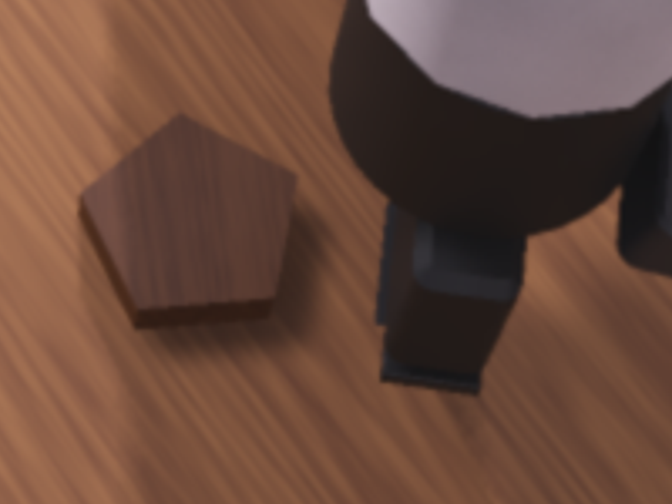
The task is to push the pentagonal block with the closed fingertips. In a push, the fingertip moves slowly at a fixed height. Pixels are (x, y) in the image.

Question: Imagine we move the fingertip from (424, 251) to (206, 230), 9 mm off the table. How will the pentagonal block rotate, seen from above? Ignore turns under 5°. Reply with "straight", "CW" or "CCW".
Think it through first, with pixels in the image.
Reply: In the image, it goes mostly left.
The center of mass is at (191, 227).
The push's line passes through the center of mass.
Pushing left, through the center of mass, slides it with almost no turn.
Answer: straight
